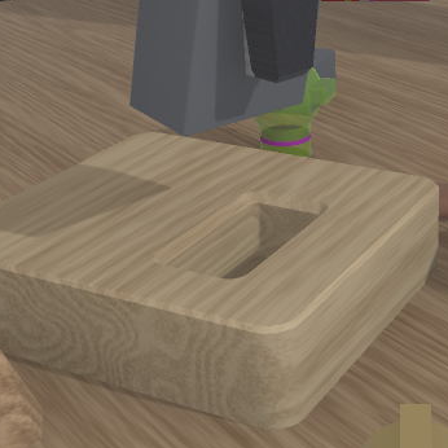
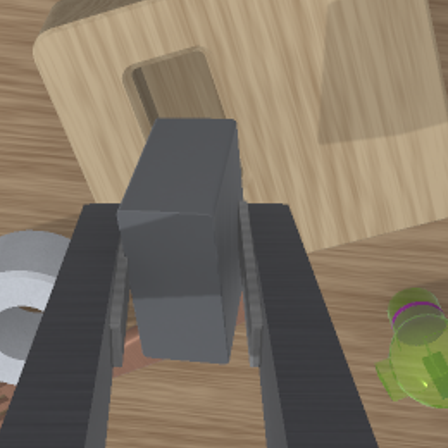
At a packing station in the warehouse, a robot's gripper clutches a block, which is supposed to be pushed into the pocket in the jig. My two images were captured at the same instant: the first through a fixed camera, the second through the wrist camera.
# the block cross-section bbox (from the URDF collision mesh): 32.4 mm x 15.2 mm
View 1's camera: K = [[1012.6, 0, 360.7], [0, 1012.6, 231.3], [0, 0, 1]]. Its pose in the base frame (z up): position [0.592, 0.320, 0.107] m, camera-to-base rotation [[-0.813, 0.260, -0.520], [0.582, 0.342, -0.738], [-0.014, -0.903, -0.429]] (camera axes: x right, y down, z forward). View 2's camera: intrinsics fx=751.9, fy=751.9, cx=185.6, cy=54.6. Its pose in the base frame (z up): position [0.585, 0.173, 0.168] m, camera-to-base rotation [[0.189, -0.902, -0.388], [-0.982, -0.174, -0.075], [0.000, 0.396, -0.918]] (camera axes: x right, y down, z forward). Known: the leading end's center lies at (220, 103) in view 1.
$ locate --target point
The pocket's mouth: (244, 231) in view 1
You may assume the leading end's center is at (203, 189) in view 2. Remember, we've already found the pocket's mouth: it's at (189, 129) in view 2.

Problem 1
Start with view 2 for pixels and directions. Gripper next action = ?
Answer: Tilt the block's tail end 11 deg right and 5 deg to the near side, pivoting on its leading end. Turn it 12 deg counterclockwise, as seen from its tail end. Move the block 2.6 mm left and 1.7 mm to the far side. Then slide it straight in.
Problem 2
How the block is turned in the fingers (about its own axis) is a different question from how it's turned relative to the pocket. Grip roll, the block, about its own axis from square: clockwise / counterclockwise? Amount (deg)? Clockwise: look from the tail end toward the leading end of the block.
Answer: counterclockwise, 6 deg
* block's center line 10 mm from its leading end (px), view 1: (226, 54)
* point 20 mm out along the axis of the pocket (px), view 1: (238, 137)
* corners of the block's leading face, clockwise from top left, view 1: (127, 105), (250, 75), (305, 102), (184, 137)
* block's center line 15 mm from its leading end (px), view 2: (188, 243)
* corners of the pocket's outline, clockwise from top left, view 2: (128, 74), (203, 52), (246, 181), (177, 200)
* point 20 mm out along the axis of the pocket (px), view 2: (189, 178)
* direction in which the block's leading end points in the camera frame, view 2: [0.19, -0.47, 0.86]
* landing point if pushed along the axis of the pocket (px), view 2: (200, 122)
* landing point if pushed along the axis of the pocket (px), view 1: (229, 230)
